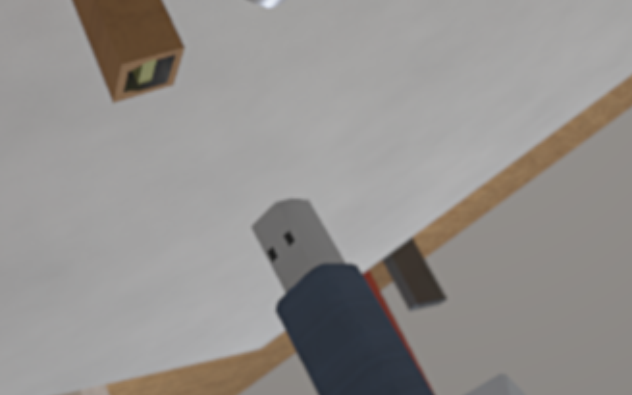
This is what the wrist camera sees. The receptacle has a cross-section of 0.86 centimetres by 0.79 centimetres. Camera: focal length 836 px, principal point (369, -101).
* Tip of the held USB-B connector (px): (276, 214)
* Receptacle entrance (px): (148, 75)
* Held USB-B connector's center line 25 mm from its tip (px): (363, 370)
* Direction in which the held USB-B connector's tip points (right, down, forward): [-0.53, -0.62, 0.58]
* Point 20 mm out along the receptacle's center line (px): (195, 182)
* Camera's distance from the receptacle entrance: 14.5 cm
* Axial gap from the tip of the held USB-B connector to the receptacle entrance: 29 mm
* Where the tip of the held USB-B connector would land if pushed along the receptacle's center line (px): (201, 58)
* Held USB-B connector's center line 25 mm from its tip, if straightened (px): (356, 378)
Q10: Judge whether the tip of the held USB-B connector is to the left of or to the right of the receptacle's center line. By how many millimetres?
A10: Right, 9 mm
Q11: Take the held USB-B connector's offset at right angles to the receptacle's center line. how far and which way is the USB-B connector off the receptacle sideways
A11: 9 mm right
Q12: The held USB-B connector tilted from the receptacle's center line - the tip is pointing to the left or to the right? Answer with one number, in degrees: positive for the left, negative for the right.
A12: 3
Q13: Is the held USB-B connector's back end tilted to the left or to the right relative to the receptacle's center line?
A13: Right
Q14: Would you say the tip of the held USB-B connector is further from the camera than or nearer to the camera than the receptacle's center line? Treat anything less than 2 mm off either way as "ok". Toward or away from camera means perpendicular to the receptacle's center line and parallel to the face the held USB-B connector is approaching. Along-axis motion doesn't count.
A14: Further
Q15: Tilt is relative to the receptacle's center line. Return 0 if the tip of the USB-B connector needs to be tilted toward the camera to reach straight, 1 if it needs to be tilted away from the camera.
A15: 0
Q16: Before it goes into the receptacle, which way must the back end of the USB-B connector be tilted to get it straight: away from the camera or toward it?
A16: The back end must be tilted 6° away from the camera.
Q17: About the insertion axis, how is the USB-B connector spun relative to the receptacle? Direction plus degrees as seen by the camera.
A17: CW 38°
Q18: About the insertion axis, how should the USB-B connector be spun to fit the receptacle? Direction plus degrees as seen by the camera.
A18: CCW 38°
